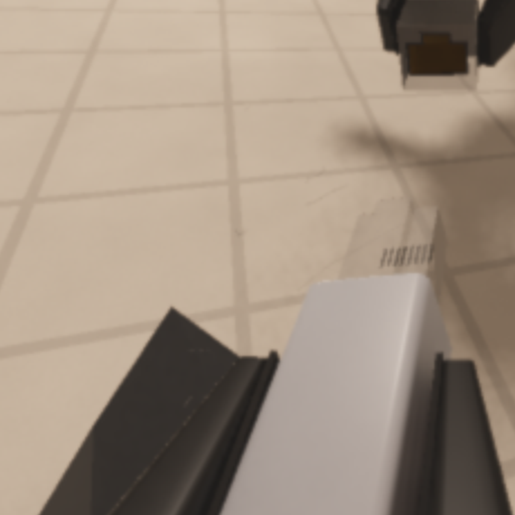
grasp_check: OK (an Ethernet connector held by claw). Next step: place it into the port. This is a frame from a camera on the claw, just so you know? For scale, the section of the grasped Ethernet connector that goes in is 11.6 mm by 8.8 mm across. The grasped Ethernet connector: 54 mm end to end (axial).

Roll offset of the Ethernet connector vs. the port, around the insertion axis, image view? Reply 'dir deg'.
ccw 9
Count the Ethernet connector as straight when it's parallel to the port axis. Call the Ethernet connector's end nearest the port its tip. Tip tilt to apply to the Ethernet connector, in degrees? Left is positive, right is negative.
+2°
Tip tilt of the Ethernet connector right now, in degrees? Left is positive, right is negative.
-2°
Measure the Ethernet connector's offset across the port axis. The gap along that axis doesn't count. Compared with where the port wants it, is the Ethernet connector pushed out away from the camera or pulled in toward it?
Pushed out
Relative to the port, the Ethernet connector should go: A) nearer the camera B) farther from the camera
A
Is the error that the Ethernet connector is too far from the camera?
Yes
